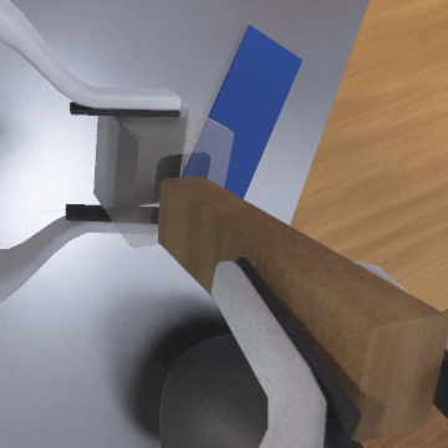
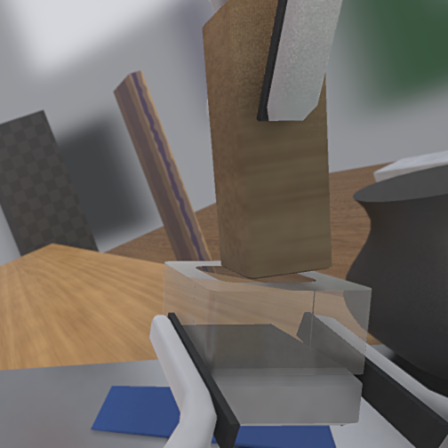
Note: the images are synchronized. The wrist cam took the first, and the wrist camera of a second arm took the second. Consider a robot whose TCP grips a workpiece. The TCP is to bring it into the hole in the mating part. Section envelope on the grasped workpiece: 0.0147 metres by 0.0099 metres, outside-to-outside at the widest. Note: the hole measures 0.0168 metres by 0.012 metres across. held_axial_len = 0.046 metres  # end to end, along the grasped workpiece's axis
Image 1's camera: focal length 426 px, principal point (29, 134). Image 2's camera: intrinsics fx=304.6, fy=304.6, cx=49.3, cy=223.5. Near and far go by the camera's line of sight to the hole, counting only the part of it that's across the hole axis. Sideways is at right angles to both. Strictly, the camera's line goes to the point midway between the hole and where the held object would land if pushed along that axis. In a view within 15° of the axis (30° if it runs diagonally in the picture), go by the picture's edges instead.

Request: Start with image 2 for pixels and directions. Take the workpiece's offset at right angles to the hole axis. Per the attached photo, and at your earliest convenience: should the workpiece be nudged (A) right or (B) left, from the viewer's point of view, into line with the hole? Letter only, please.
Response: B
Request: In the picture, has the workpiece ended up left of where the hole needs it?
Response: No
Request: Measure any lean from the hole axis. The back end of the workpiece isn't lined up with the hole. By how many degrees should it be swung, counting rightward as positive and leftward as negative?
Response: +6°
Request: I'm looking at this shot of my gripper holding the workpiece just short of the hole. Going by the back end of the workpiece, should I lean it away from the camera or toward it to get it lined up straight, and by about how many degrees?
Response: Away from the camera, 6°
